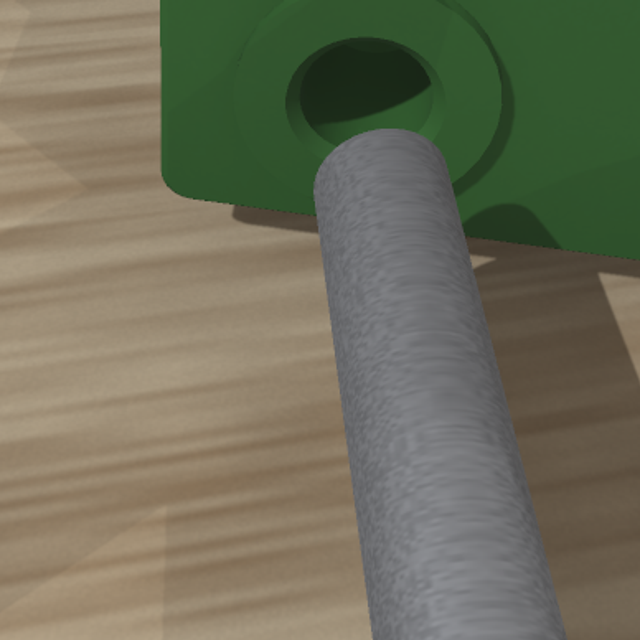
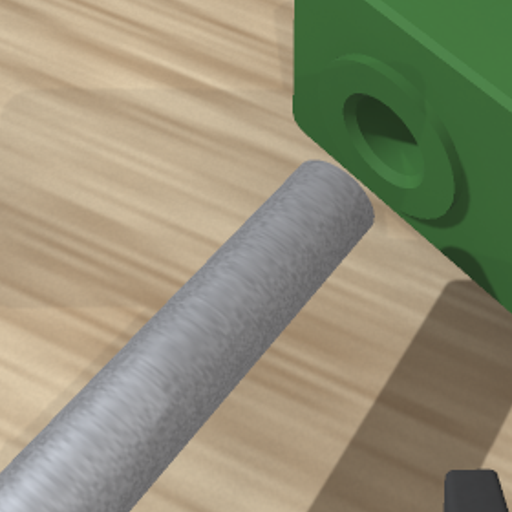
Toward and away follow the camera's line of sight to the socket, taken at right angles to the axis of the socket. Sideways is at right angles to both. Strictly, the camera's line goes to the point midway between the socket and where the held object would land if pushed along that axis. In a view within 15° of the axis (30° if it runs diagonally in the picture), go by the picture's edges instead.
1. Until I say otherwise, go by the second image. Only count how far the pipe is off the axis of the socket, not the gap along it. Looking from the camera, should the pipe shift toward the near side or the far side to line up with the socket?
Far side
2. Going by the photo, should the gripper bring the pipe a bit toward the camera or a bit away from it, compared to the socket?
A bit away from the camera, 1.8 mm.
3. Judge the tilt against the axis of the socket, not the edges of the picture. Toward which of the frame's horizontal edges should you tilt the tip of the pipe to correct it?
Toward the bottom edge
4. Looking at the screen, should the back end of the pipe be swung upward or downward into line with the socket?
upward
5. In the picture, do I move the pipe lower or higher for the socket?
Move it higher in the picture.
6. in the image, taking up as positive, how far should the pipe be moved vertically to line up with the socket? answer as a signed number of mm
+2.5 mm
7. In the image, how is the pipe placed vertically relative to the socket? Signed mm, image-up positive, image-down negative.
-2.5 mm
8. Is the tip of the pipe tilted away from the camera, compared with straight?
Yes
